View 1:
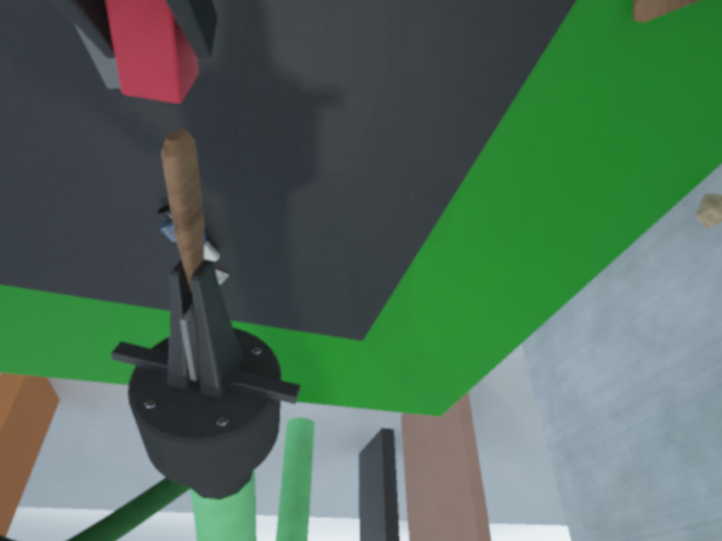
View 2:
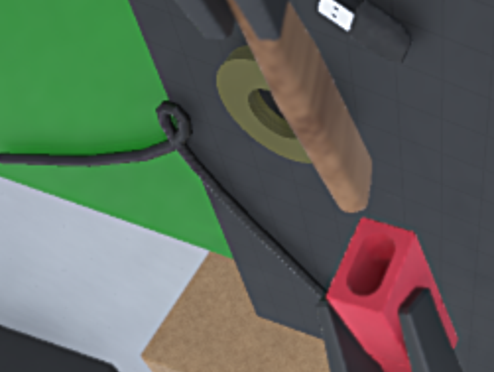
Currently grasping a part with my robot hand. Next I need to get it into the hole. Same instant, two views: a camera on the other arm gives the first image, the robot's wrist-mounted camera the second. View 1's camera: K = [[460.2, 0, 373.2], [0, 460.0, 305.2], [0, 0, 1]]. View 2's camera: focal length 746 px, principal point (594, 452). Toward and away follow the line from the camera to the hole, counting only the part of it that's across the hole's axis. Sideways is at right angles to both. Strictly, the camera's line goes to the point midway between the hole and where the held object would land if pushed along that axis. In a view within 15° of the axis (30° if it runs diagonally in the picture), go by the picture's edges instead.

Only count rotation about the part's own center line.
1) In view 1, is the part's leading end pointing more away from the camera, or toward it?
toward
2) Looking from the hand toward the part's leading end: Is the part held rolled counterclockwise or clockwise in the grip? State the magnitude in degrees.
0.0°
